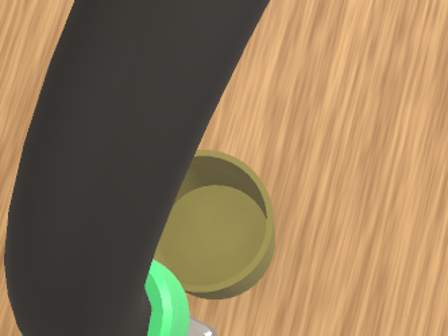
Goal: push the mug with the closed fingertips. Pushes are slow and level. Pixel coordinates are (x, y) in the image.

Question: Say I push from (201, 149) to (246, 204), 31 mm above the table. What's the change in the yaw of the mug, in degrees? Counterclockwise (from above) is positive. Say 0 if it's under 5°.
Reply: -37
